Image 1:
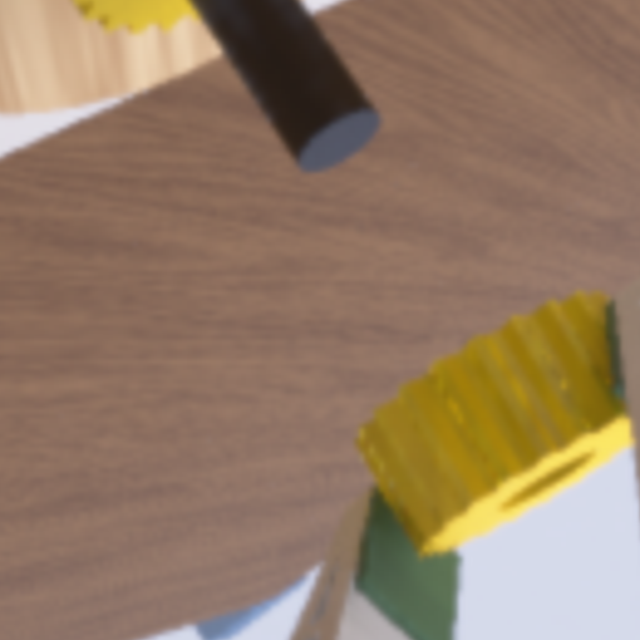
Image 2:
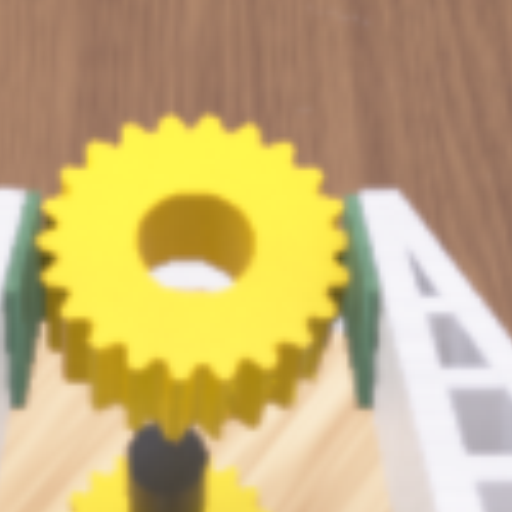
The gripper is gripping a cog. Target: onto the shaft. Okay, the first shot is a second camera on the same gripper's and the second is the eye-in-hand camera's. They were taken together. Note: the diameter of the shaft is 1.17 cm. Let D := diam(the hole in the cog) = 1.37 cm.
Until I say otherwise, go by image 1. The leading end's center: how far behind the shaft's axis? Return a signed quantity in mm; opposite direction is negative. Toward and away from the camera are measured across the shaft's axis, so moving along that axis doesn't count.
4.3
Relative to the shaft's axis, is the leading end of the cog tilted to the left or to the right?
right
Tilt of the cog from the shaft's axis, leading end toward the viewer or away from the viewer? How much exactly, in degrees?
away, 1 deg
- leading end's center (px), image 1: [482, 372]
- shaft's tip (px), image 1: [340, 142]
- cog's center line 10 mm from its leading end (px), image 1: [524, 442]
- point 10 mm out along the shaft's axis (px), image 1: [384, 209]
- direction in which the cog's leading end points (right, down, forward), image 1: [-0.51, -0.85, 0.12]
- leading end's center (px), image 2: [188, 310]
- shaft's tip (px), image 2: [167, 456]
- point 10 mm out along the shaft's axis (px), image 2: [167, 422]
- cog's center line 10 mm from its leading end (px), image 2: [193, 266]
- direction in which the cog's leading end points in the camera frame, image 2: [-0.07, 0.51, 0.86]
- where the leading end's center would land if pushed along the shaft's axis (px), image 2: [184, 432]
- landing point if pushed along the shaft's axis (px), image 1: [339, 158]
